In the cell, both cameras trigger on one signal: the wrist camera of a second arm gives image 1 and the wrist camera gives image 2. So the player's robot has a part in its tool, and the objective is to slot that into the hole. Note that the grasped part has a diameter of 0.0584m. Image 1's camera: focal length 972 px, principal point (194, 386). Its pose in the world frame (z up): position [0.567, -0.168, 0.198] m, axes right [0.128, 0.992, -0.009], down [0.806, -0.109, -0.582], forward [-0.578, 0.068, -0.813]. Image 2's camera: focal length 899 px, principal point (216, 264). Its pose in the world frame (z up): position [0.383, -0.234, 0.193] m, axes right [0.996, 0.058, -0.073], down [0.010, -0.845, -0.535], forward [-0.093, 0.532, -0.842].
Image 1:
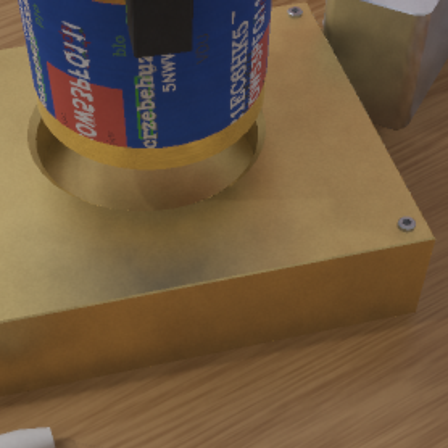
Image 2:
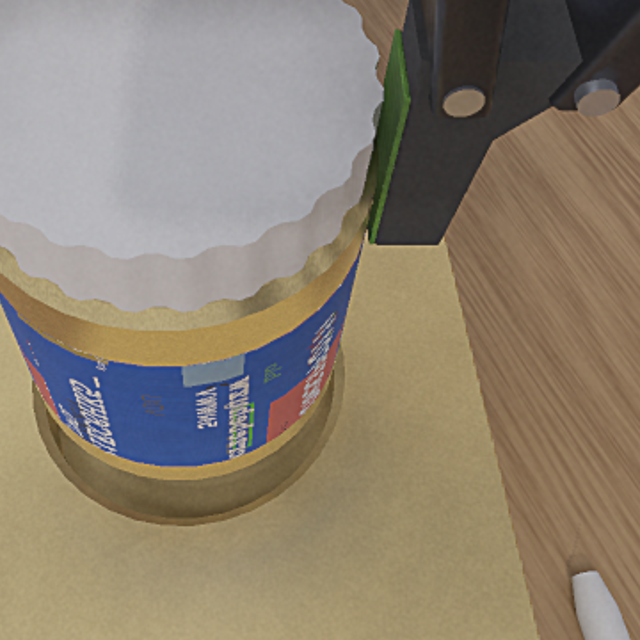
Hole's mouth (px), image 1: (146, 126)
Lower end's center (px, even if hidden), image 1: (151, 92)
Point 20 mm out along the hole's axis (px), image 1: (142, 62)
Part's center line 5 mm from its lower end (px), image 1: (150, 76)
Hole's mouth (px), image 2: (187, 369)
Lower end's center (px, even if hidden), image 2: (184, 336)
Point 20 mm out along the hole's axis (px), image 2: (176, 322)
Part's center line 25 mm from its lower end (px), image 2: (178, 268)
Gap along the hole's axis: 11 mm
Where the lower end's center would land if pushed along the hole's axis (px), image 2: (189, 362)
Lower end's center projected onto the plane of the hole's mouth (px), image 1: (153, 127)
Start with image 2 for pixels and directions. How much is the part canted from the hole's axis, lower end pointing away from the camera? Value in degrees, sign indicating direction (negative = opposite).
1
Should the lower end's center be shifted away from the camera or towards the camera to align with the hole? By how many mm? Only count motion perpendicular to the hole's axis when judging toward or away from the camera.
1 mm towards
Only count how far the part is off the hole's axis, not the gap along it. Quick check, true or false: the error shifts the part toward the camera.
False
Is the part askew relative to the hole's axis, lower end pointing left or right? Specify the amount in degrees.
4° left
